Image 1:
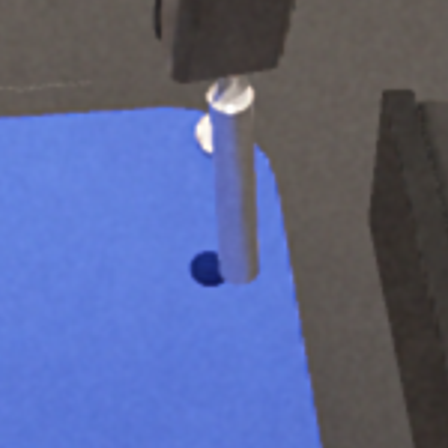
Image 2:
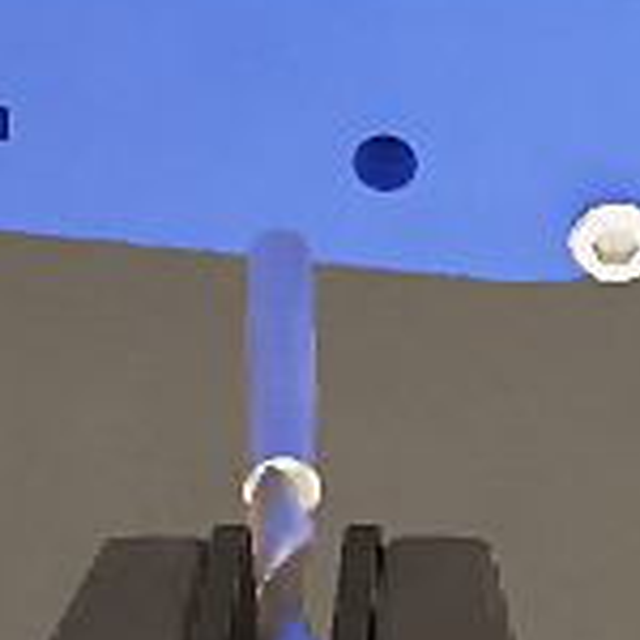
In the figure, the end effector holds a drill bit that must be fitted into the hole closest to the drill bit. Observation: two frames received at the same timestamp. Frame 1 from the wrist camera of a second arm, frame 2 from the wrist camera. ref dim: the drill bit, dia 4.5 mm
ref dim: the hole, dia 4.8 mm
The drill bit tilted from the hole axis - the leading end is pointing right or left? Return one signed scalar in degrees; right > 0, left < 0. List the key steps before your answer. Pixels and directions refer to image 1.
Leading end at [239, 270]
30 mm back along its center line: [230, 90]
If it were straight, that would be at [255, 114]
The difference has a component of 27.5 px left
At about 10.07 px/mm, that's 27.5 / 10.07 = 2.7 mm
Its rear end leans asin(2.7 / 30) = 5° that way, so its leading end points right
Final answer: 5
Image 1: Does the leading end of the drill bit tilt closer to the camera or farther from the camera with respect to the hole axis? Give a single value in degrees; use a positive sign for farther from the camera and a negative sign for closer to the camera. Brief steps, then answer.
If it were straight, the drill bit would be seen about 31° from end-on
It's seen about 36° from end-on
Its rear end leans 36 - 31 = 5° farther from the camera, so its leading end points closer to the camera
Final answer: -5
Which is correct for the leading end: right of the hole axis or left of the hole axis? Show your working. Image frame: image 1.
Leading end at [239, 270], hole at [209, 268]
Gap along the axis ≈ 10.4 mm
Pushed straight in, it lands at [235, 318]
Its miss has a component of 29.5 px right
Scale that way ≈ 8.75 px/mm
Offset = 29.5 / 8.75 = 3.4 mm
Final answer: Right
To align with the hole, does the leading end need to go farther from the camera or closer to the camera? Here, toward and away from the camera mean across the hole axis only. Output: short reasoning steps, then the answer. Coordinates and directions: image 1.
Image 1: leading end at [239, 270], hole at [209, 268]
Image 2: leading end at [279, 253], hole at [385, 163]
Let g be the gap along the axis, d the offset away from image 1's camera, and s the offset to the right in image 1
s ≈ 3.4 mm
In image 1 it looks 0.1 mm out along the axis: 0.51 g + 0.86 d - 0.01 s = 0.1
In image 2 it looks -6.5 mm across the axis (right is positive): 0.99 d - 0.16 s = -6.5
Solving: g = 10.4 mm, d = -6.0 mm
Final answer: Farther
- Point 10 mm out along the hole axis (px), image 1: [213, 222]
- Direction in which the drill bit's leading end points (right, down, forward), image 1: [0.10, 0.75, 0.66]
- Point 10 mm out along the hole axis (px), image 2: [375, 234]
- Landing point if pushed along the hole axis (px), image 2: [294, 178]
